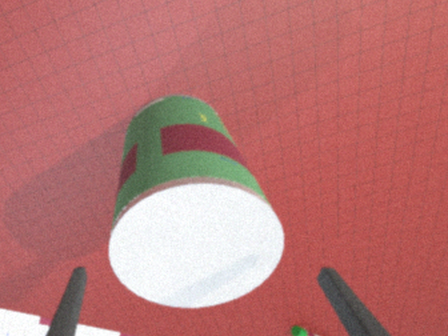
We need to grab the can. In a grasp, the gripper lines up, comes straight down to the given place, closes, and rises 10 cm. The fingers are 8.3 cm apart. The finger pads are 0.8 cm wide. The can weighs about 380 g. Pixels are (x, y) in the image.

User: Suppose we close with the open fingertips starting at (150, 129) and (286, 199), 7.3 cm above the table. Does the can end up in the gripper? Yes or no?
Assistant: No
